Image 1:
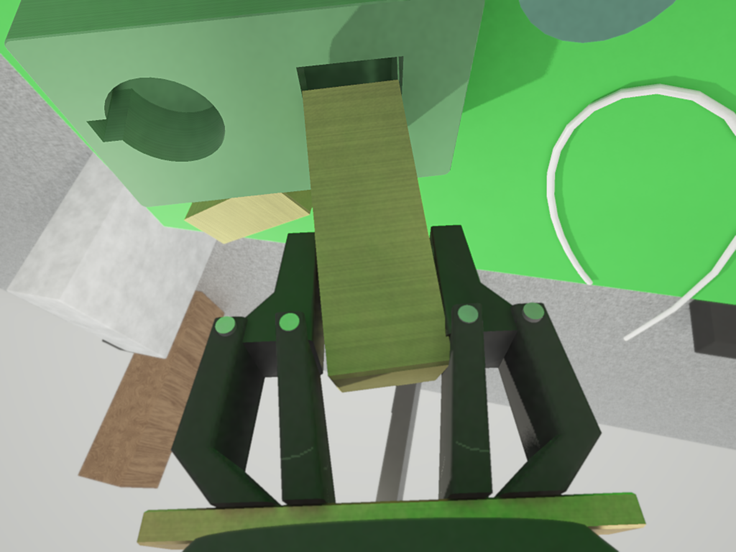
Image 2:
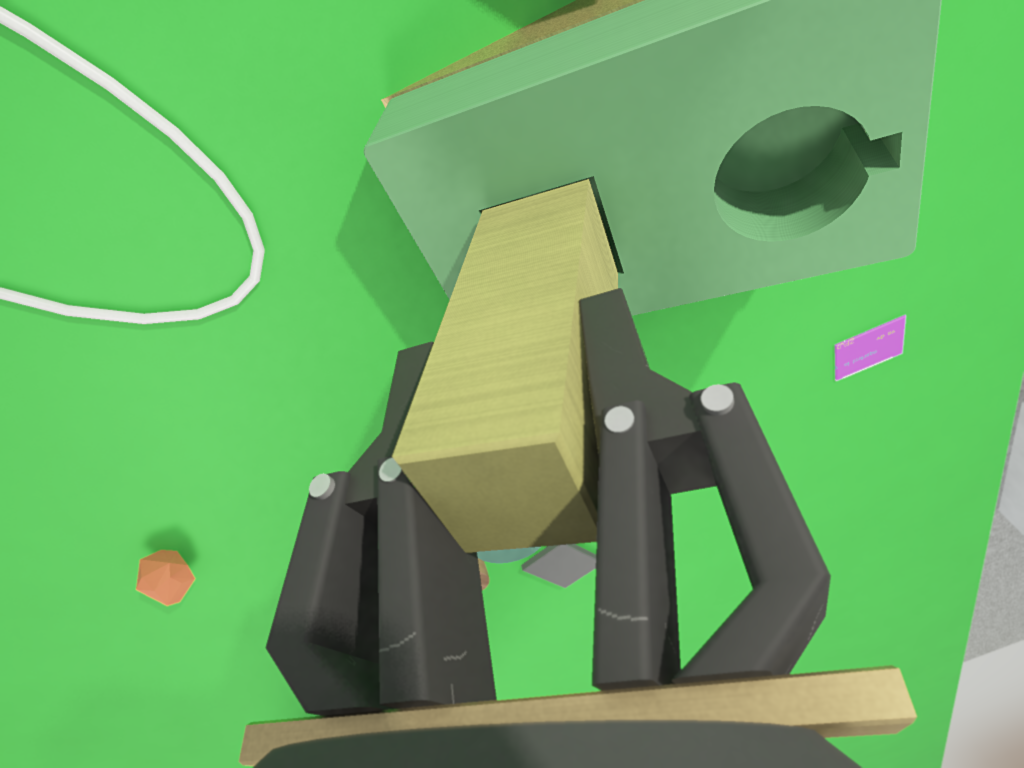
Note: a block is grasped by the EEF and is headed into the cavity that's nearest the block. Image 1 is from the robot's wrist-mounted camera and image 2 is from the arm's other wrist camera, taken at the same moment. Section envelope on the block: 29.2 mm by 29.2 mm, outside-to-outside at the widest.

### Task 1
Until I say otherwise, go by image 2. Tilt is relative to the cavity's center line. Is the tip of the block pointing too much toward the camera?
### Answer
No

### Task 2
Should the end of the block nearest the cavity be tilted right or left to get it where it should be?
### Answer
left

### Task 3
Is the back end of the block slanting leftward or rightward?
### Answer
It slants leftward.

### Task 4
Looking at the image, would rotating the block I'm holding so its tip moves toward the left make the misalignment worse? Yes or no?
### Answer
No

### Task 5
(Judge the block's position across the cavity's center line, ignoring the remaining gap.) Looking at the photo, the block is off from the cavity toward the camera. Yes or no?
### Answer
Yes

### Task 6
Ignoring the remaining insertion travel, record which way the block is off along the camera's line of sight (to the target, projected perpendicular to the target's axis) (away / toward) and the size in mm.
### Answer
Toward, 2 mm

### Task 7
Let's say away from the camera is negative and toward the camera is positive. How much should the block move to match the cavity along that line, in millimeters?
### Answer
-2 mm
